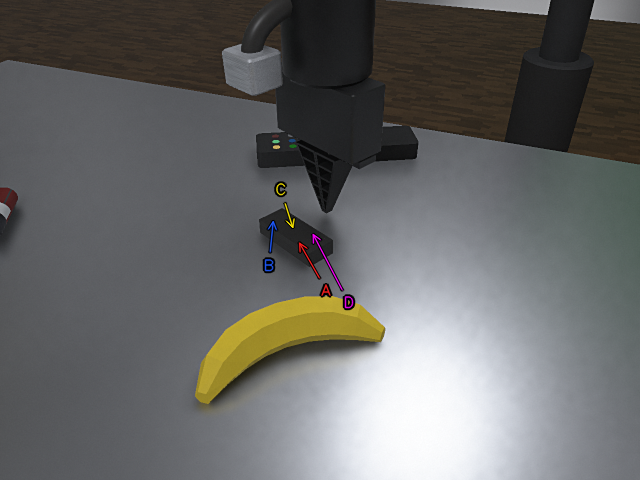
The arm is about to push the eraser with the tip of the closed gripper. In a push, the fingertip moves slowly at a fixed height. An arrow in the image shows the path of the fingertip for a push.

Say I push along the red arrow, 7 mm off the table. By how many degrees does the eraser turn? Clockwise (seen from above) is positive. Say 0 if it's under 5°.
0
